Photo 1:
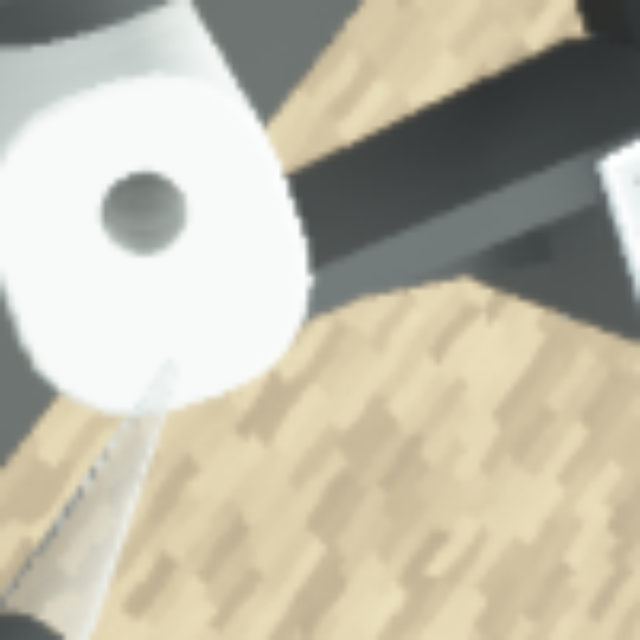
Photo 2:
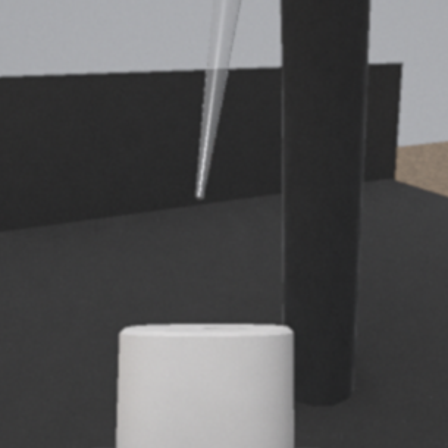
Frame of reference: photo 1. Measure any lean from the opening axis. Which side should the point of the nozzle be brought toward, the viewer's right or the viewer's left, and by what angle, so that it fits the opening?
The viewer's left, 16°
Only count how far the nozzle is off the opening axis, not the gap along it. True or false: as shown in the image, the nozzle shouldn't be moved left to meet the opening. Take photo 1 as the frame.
True
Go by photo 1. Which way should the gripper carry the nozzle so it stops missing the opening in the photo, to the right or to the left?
It should carry it to the right.
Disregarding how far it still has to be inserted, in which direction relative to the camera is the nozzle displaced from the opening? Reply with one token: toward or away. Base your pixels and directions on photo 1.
away
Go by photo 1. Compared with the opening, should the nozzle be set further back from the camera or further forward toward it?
Further forward
